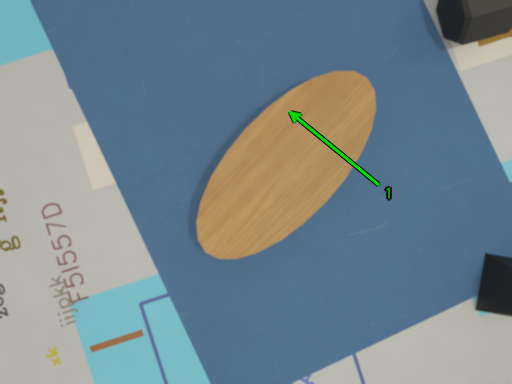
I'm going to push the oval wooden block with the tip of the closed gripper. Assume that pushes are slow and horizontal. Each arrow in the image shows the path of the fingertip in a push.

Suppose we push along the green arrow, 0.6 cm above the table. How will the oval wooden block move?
It slides, and turns counterclockwise by about 40° (seen from above).

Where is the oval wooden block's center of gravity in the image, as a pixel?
[285, 165]
